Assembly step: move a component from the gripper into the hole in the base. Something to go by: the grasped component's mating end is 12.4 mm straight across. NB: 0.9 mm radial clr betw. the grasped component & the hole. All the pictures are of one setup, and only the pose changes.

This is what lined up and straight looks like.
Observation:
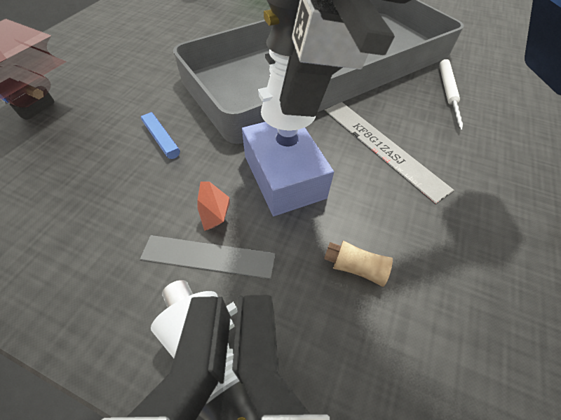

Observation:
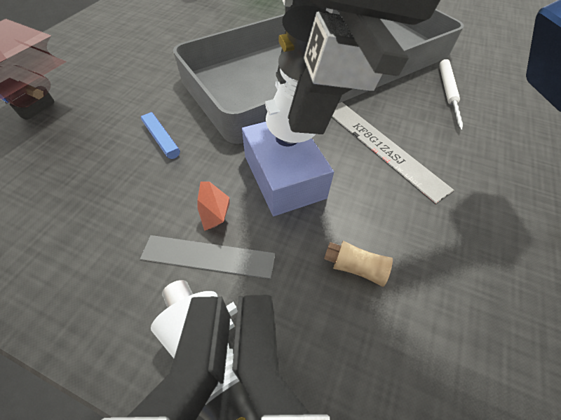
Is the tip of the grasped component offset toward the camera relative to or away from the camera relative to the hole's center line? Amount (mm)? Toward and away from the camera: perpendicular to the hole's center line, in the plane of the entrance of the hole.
Away, 0.4 mm
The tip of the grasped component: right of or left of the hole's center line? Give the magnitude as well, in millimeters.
Right, 1.6 mm
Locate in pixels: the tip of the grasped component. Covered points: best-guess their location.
[290, 136]
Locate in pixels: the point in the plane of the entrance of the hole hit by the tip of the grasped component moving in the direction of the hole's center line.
[289, 137]
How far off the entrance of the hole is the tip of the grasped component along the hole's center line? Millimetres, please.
1.3 mm

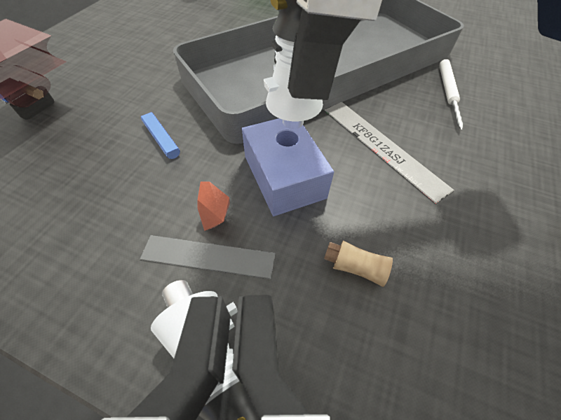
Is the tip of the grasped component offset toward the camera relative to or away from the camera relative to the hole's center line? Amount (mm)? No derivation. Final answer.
Away, 0.3 mm
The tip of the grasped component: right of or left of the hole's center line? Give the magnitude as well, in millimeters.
Right, 2.9 mm
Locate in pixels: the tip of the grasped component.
[293, 122]
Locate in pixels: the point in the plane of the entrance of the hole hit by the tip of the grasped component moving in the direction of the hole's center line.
[292, 137]
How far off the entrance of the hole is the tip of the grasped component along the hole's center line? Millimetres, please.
11.9 mm

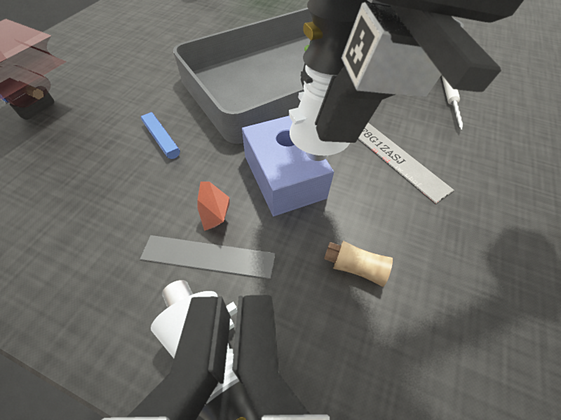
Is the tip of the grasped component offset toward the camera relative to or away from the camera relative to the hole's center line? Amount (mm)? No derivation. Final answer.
Toward, 22.6 mm
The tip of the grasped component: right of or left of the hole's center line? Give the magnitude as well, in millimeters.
Right, 18.1 mm
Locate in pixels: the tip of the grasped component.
[317, 153]
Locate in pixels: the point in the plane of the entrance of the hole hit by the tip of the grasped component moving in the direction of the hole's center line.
[314, 167]
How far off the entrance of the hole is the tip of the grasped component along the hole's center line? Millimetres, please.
11.7 mm

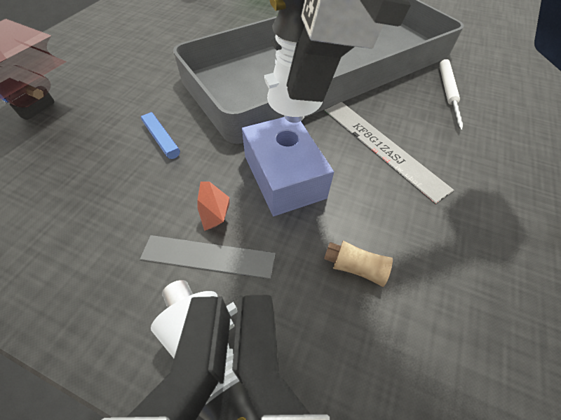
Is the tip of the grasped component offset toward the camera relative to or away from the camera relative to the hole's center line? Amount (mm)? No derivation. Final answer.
Away, 6.7 mm
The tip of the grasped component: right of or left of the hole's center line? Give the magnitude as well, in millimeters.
Right, 3.4 mm
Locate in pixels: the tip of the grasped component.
[294, 115]
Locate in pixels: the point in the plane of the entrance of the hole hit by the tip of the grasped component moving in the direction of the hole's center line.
[293, 130]
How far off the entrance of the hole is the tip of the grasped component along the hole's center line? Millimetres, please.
11.6 mm

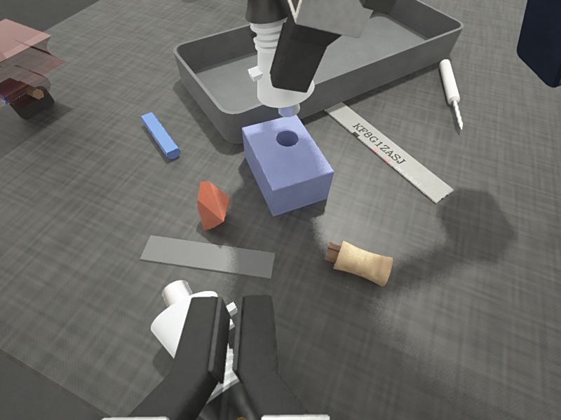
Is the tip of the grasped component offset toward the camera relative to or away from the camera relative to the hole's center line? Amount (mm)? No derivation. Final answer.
Away, 2.9 mm
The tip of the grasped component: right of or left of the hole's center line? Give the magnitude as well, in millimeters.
Right, 0.4 mm
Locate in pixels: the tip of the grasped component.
[289, 110]
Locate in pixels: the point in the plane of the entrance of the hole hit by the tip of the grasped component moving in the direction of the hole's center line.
[288, 134]
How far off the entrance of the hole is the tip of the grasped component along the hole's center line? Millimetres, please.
18.0 mm

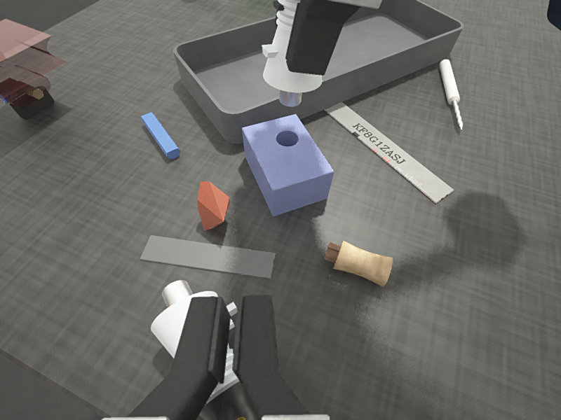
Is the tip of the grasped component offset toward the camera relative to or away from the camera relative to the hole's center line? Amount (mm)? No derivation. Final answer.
Away, 4.0 mm
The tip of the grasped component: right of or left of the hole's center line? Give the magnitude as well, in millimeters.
Right, 0.5 mm
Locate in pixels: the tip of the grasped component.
[289, 100]
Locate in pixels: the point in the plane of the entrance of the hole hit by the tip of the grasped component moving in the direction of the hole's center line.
[288, 133]
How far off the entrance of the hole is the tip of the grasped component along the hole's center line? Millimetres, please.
23.8 mm
